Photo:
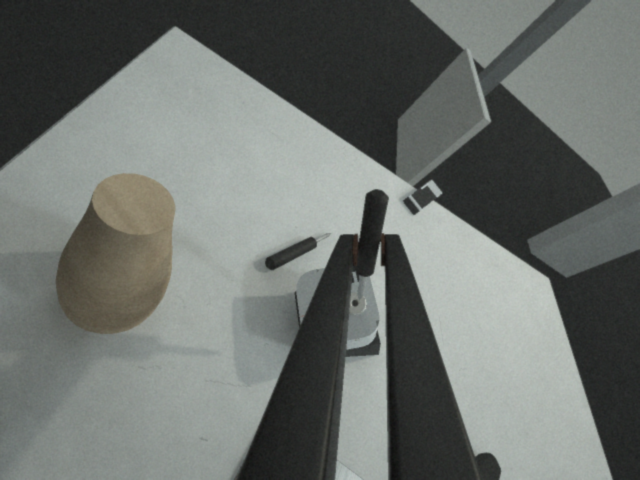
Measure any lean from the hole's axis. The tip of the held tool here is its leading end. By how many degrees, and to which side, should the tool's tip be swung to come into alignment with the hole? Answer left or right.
4.7 degrees, right
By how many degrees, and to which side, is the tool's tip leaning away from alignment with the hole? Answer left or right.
4.7 degrees, left
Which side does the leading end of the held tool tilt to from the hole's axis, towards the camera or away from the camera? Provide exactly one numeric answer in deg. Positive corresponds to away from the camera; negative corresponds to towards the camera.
-22.1
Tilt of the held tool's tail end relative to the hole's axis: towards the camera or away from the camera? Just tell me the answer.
away
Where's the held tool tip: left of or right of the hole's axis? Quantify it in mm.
2.4 mm right
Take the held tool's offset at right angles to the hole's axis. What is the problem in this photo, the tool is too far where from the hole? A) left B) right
B
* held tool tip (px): [359, 300]
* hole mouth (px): [354, 302]
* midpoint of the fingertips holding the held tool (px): [369, 239]
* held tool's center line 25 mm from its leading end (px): [365, 267]
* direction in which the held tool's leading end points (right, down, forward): [-0.04, 0.75, 0.66]
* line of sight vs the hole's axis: 17.3°
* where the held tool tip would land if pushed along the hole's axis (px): [359, 303]
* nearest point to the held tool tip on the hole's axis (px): [354, 299]
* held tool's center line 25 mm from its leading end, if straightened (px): [360, 283]
